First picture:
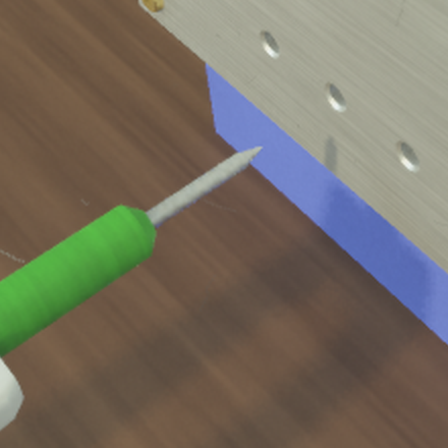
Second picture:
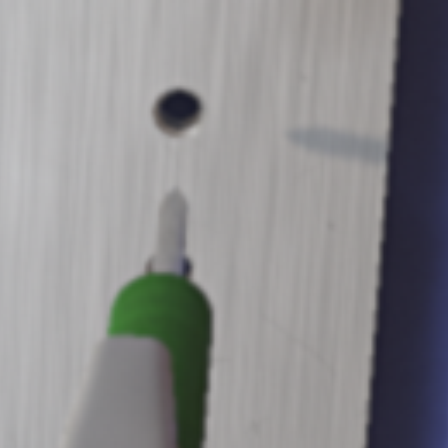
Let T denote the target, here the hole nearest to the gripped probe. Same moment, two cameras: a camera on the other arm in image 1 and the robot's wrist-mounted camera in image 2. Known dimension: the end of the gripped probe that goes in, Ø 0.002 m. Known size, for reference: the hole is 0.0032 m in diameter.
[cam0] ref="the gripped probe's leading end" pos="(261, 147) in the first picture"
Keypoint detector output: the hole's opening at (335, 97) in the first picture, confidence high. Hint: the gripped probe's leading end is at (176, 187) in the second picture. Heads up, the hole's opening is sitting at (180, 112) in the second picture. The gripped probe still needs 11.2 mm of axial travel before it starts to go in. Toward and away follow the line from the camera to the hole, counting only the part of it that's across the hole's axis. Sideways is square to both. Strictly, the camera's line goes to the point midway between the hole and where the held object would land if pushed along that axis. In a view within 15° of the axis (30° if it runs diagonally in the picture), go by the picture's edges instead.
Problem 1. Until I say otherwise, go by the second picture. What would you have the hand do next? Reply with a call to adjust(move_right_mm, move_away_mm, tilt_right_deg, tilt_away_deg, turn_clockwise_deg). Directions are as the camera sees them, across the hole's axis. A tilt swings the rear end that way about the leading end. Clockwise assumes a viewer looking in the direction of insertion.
adjust(-0.3, 0.0, 0, 0, 0)
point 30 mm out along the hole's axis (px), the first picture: (122, 236)
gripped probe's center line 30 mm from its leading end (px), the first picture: (29, 300)
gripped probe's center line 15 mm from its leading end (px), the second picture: (164, 300)
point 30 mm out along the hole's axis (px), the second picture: (155, 331)
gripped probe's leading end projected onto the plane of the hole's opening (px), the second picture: (184, 113)
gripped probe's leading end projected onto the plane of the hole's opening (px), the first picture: (335, 98)
